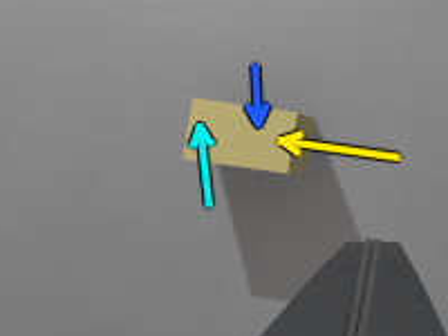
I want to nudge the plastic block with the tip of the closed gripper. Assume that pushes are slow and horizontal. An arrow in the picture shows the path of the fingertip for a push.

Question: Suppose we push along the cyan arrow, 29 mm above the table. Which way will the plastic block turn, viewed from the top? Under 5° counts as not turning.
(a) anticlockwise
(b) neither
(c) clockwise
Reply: c
